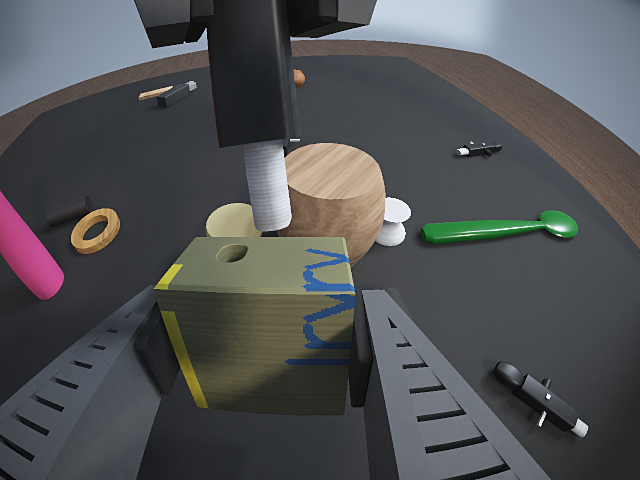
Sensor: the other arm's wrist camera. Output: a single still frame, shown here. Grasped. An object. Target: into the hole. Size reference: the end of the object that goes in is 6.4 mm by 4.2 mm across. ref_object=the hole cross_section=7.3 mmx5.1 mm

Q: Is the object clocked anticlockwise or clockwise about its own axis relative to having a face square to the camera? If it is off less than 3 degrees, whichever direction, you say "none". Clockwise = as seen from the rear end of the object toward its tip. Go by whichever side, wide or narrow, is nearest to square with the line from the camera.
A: Clockwise
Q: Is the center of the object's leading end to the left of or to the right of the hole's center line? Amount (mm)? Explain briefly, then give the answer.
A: Tip at (274, 223), hole at (232, 252)
Gap along the axis ≈ 10.8 mm
Pushed straight in, it lands at (279, 296)
Its miss has a component of 40.9 px to the right
Scale that way ≈ 6.26 px/mm
Offset = 40.9 / 6.26 = 6.5 mm
=> 6.5 mm right
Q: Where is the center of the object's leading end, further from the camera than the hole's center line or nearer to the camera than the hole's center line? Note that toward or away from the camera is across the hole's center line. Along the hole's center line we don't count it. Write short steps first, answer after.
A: Tip at (274, 223), hole at (232, 252)
Gap along the axis ≈ 10.8 mm
Pushed straight in, it lands at (279, 296)
Its miss has a component of 48.4 px nearer to the camera
Scale that way ≈ 3.11 px/mm
Offset = 48.4 / 3.11 = 15.6 mm
=> Nearer
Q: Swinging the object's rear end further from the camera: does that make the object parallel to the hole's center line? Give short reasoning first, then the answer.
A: If it were straight, the object would be seen about 69° from end-on
It's seen about 74° from end-on
Its rear end leans 74 - 69 = 5° further from the camera, so its tip points nearer to the camera
=> No
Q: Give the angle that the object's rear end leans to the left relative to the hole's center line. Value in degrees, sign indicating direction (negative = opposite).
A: +5
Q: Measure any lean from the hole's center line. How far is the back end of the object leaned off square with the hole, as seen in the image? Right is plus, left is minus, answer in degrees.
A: -5°
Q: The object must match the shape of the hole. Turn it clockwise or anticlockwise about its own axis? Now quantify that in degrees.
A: 1 degree anticlockwise
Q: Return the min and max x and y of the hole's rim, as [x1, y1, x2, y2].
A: [216, 244, 247, 261]
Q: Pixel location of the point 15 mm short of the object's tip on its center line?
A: (257, 98)
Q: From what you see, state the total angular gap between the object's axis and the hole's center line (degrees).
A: 7
